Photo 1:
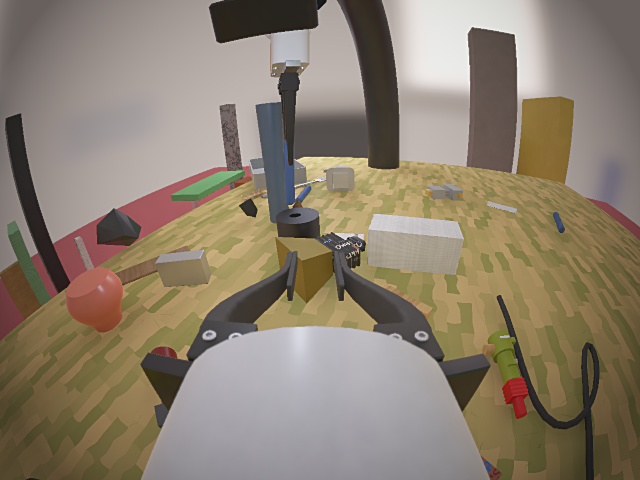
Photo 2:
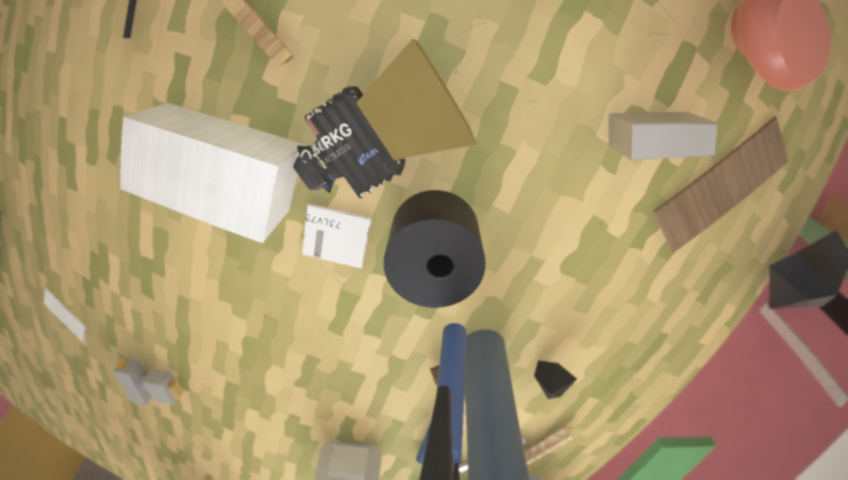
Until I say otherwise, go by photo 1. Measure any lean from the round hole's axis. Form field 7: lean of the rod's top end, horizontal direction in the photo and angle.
Right, 4°

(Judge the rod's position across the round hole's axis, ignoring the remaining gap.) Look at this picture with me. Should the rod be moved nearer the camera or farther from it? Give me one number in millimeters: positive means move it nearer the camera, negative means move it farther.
+32.9 mm

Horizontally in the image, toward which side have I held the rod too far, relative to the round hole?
The left.

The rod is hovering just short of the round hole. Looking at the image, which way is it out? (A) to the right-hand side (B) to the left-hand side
B
